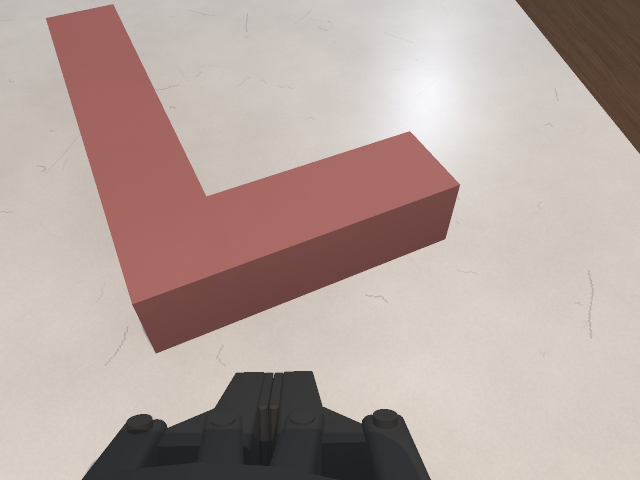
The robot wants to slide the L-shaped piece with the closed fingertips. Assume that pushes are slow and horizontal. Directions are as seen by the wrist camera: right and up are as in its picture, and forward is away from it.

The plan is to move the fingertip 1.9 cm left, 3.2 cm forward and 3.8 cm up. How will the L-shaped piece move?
It slides along with almost no turn.

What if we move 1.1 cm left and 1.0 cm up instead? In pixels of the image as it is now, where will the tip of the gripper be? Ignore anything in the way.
(227, 377)

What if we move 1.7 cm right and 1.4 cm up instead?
(345, 359)
